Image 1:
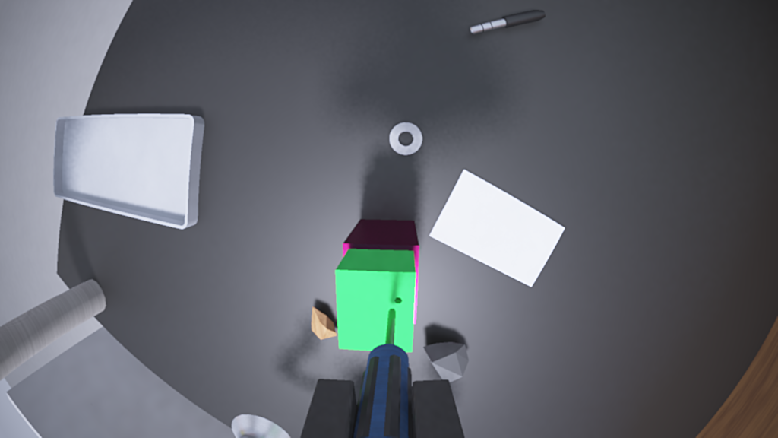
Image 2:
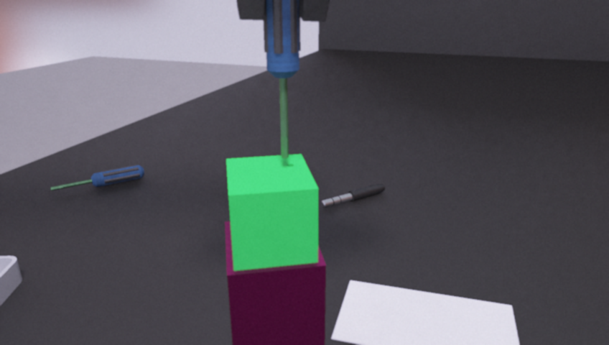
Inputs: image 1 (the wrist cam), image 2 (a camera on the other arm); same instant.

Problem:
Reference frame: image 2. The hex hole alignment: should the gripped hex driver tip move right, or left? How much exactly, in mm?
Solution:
right, 2.1 mm
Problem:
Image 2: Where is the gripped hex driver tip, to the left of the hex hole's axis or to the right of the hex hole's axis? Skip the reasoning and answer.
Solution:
left
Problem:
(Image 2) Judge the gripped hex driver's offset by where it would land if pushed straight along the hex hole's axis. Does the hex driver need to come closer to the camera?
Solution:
No.
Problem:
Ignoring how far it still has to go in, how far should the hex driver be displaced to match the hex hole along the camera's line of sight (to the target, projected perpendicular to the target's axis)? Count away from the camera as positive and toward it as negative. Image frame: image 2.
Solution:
+3.2 mm
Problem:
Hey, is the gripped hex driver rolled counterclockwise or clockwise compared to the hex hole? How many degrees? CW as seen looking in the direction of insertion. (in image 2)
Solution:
Can't tell exactly from this view: probably between 25 degrees clockwise and 10 degrees counterclockwise. I'd look again from closer, or from another side.
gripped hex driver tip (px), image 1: [392, 311]
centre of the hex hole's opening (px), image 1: [398, 300]
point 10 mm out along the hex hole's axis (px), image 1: [397, 310]
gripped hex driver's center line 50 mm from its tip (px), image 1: [386, 383]
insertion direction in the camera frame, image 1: [0.04, -0.18, 0.98]
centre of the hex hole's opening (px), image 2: [290, 165]
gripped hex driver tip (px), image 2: [285, 157]
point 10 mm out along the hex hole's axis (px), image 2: [289, 143]
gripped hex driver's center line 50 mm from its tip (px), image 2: [282, 37]
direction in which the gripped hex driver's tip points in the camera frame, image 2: [0.01, 0.93, 0.36]
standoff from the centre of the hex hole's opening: 4.8 mm
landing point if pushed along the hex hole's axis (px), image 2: [285, 168]
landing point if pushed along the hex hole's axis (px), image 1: [392, 306]
